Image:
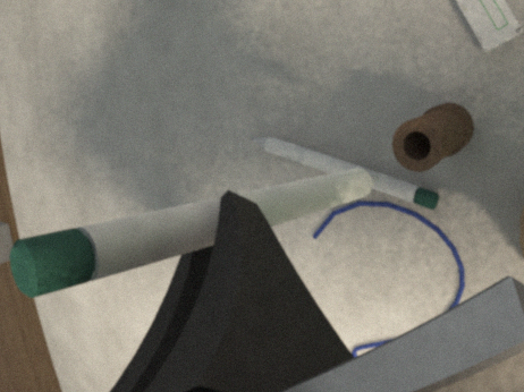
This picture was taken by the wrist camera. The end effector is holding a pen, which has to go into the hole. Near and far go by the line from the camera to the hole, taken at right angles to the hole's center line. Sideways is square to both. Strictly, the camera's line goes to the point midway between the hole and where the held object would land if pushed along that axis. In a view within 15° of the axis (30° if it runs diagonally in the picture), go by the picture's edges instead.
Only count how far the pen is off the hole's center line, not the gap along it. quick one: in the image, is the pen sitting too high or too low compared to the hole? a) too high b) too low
b
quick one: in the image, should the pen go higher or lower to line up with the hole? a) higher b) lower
a
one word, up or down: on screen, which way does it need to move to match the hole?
up
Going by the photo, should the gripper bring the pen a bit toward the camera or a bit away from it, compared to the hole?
A bit toward the camera, 7 mm.
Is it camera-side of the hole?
No.
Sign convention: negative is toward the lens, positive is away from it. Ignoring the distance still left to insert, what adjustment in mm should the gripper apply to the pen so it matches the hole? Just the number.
-7
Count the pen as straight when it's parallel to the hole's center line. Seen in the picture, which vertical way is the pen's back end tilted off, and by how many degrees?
Up, 7°
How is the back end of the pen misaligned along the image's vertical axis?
Tilted up
